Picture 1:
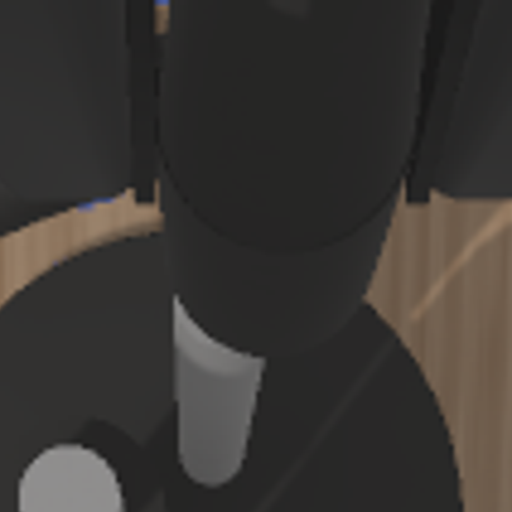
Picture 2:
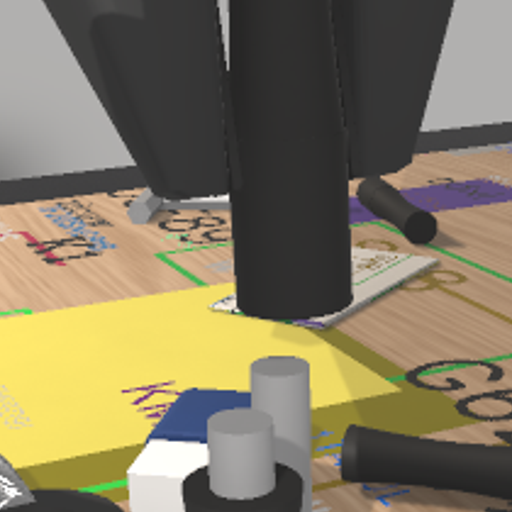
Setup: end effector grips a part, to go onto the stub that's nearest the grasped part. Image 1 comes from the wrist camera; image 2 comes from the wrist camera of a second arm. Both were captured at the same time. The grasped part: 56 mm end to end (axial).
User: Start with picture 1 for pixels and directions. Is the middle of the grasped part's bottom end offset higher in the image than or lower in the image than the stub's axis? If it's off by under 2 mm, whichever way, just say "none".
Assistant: none
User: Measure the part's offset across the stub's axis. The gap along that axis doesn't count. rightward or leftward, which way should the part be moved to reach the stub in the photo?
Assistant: leftward
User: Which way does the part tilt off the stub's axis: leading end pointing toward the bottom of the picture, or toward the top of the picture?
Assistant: down
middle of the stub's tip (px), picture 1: x=225, y=291
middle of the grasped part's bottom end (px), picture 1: x=270, y=242
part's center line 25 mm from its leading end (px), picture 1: x=296, y=26
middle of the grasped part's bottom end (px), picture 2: x=294, y=305
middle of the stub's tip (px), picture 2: x=279, y=365
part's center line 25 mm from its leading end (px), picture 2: x=281, y=54
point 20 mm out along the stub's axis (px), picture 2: x=275, y=173
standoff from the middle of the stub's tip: 5.8 mm
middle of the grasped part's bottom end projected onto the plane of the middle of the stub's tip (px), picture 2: x=295, y=358
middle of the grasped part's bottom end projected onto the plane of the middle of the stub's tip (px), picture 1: x=266, y=269
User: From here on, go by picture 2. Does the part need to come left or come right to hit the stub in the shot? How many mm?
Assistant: Left, 1.7 mm
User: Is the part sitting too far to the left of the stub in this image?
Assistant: No
